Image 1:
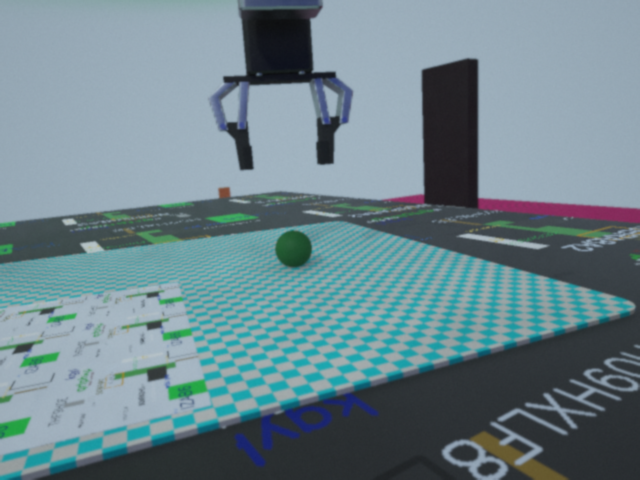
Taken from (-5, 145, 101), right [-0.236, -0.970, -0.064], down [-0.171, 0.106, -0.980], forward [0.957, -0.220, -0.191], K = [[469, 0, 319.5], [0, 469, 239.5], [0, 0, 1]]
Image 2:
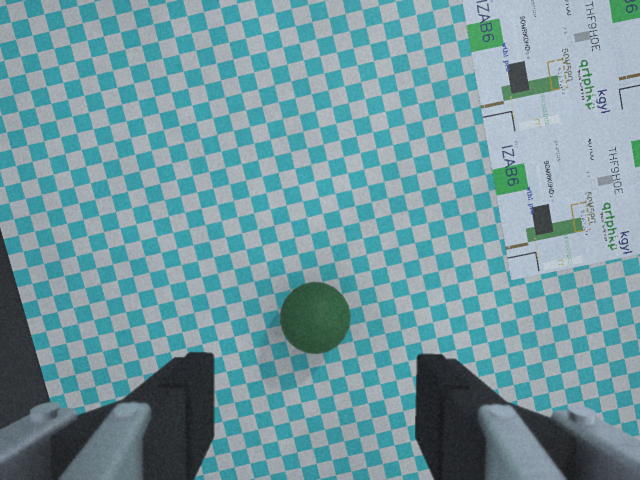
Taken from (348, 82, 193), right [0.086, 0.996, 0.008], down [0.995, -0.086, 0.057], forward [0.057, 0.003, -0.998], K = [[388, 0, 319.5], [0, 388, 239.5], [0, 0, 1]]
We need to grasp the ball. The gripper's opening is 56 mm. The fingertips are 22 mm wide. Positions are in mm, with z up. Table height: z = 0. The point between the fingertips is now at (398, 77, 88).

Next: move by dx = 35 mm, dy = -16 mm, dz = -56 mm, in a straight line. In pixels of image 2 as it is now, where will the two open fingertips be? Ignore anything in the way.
(221, 418) and (351, 418)

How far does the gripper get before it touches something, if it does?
All the way
